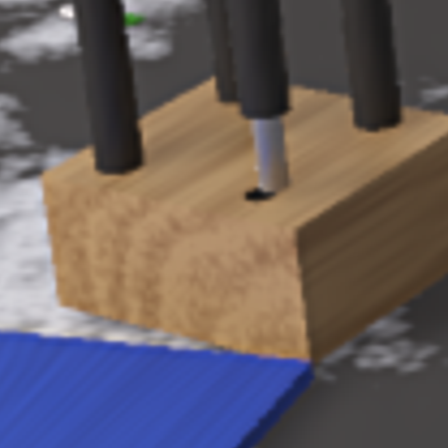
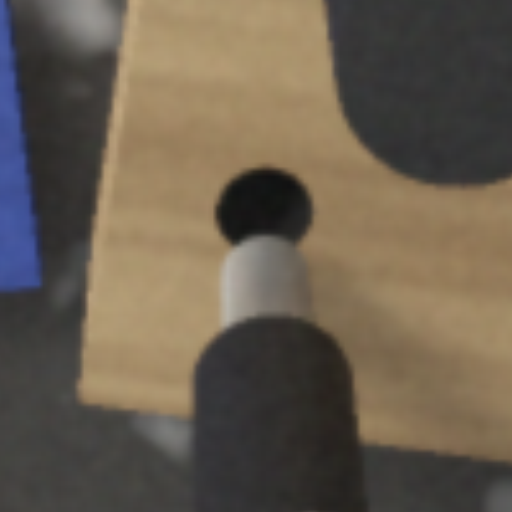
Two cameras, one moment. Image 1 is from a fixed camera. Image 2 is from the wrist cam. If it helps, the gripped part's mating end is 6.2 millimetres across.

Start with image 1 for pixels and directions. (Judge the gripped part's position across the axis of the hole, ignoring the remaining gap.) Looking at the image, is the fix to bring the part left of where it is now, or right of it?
The fix is to bring it left.

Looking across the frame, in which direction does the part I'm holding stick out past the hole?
To the right.

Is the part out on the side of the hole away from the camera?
No

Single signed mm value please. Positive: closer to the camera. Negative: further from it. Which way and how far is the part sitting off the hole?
1.9

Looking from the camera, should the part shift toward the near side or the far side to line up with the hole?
Far side
